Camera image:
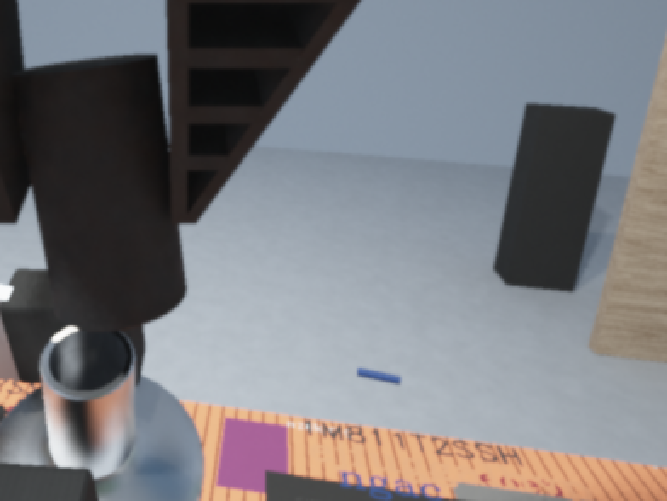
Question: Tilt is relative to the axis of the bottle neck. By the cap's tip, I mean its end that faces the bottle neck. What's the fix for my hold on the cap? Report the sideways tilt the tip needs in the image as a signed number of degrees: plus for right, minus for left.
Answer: -7°
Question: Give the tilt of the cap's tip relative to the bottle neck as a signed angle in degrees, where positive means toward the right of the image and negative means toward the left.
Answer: +7°
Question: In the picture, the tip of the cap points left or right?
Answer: right
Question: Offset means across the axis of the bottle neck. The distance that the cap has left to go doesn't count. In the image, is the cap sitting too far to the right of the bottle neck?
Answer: Yes
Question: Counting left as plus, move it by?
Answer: 4.9 mm
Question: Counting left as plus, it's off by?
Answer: -4.9 mm
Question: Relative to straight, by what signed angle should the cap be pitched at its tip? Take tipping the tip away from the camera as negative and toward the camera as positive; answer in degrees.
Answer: -20°
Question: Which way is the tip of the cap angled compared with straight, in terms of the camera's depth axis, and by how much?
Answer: Toward the camera, 20°
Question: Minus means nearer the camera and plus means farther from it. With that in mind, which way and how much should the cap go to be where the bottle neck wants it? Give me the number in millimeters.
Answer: -2.9 mm
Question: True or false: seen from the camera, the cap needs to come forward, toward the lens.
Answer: True
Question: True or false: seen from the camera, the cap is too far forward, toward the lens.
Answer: False
